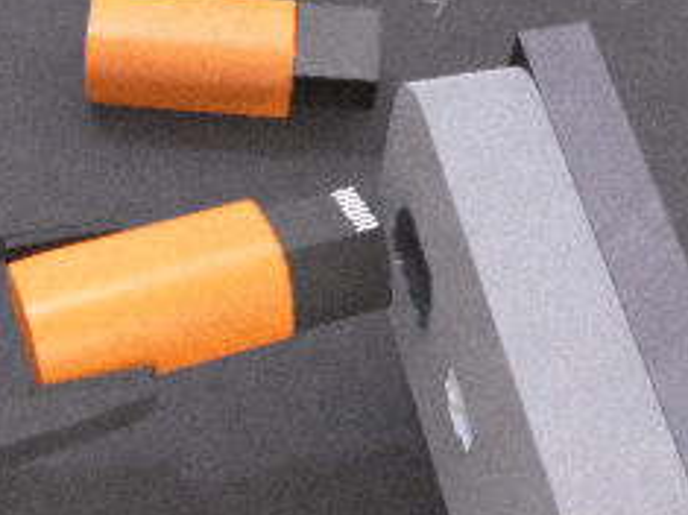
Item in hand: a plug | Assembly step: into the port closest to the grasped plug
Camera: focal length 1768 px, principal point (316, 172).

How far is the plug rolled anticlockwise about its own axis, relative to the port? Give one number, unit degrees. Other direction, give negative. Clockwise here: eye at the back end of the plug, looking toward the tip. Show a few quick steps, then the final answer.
Across its tip, its midline runs from (368, 205) to (372, 275)
Matched to the port, that would run from (374, 217) to (366, 262)
So it's rolled about 24° anticlockwise
Answer: 24
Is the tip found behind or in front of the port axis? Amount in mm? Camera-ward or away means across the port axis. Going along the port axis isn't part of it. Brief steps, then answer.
Tip at (370, 240), port at (413, 263)
Gap along the axis ≈ 5.8 mm
Pushed straight in, it lands at (404, 235)
Its miss has a component of 4.1 px away from the viewer
Scale that way ≈ 1.47 px/mm
Offset = 4.1 / 1.47 = 2.8 mm
Answer: Behind, 2.8 mm
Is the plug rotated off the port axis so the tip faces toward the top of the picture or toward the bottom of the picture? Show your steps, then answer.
Tip at (370, 240)
50 mm back along its center line: (73, 321)
If it were straight, that would be at (66, 292)
The difference has a component of 29.2 px toward the bottom of the picture
At about 6.36 px/mm, that's 29.2 / 6.36 = 4.6 mm
Its back end leans asin(4.6 / 50) = 5° that way, so its tip points toward the top of the picture
Answer: Up
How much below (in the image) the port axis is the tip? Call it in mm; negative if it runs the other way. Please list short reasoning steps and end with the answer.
Tip at (370, 240), port at (413, 263)
Gap along the axis ≈ 5.8 mm
Pushed straight in, it lands at (404, 235)
Its miss has a component of 29.8 px toward the top of the picture
Scale that way ≈ 6.12 px/mm
Offset = 29.8 / 6.12 = 4.9 mm
Answer: -4.9
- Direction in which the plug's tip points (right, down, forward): [0.94, -0.24, 0.25]
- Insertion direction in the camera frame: [0.97, -0.16, 0.20]
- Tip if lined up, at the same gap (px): (379, 269)
